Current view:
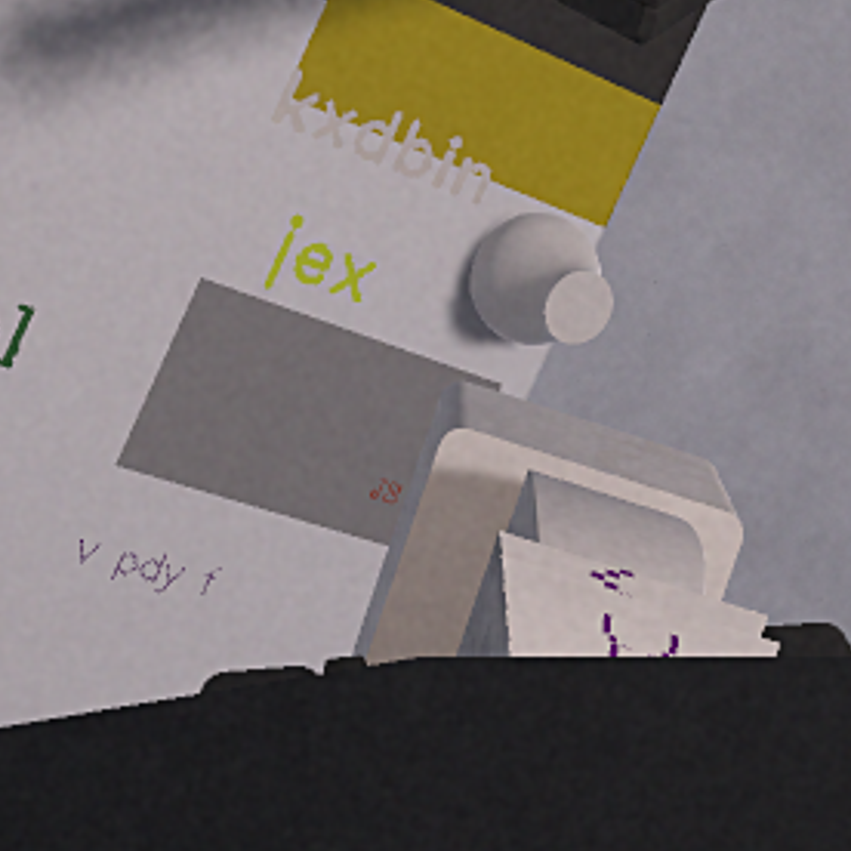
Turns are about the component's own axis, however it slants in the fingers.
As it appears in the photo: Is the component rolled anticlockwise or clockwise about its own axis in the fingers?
Clockwise
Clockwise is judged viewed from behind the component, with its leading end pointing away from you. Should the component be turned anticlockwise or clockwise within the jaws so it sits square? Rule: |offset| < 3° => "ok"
Anticlockwise
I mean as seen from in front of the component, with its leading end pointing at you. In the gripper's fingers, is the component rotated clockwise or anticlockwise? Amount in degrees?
23° anticlockwise
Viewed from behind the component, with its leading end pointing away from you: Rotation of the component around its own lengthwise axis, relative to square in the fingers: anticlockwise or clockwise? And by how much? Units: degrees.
23° clockwise
